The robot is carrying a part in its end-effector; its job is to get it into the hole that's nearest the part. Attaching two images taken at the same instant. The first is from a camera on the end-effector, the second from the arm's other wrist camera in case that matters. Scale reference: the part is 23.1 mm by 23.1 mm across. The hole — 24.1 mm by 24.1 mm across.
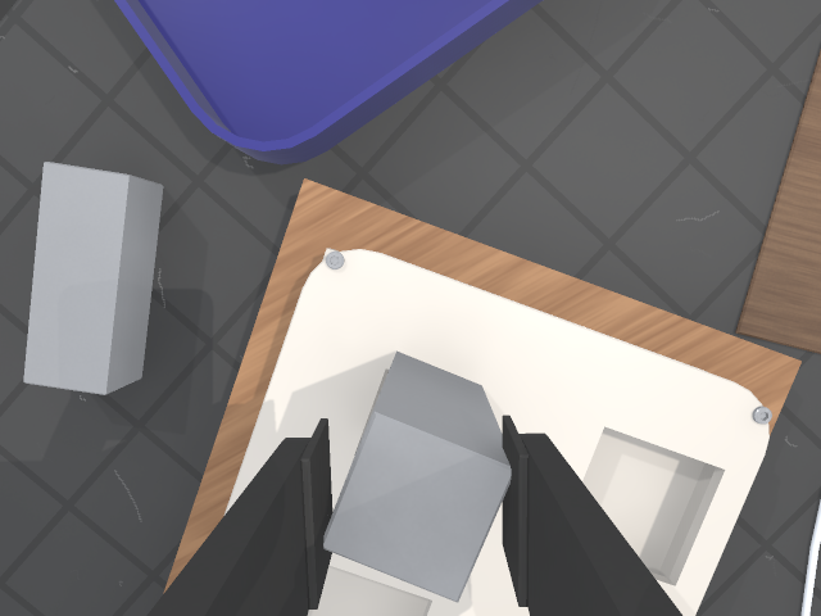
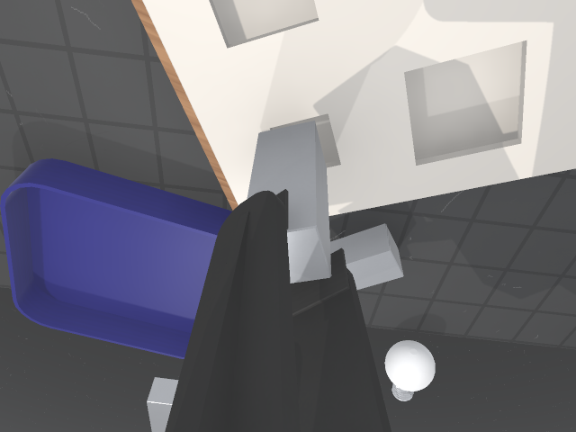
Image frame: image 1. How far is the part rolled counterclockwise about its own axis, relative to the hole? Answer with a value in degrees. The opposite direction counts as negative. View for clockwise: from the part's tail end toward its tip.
-2.0
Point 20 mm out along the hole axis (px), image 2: [304, 173]
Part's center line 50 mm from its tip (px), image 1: [418, 481]
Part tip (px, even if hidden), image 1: [422, 409]
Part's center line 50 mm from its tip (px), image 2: [289, 233]
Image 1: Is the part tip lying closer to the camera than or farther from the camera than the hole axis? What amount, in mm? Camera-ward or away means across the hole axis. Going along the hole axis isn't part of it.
Closer, 4.8 mm
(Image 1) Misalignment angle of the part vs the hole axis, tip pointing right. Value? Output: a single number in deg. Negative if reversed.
2.3
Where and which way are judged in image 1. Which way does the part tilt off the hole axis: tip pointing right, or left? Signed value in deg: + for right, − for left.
2.3
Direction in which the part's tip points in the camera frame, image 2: [0.04, -0.67, 0.74]
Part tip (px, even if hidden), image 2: [293, 150]
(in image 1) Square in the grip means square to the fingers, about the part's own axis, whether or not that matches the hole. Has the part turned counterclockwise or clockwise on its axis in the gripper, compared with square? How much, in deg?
Clockwise, 23.2 degrees
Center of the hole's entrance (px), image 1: [414, 428]
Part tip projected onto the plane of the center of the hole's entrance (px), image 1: [422, 408]
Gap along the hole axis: 0.7 mm
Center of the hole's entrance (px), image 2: [306, 146]
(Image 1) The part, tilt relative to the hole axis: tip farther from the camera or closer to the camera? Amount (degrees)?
Farther, 0.5 degrees
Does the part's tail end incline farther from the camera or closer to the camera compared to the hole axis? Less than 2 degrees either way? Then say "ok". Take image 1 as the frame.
ok
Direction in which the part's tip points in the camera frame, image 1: [0.03, -0.10, 0.99]
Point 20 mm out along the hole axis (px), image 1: [415, 453]
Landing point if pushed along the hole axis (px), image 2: [293, 149]
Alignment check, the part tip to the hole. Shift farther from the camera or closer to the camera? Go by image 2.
Closer
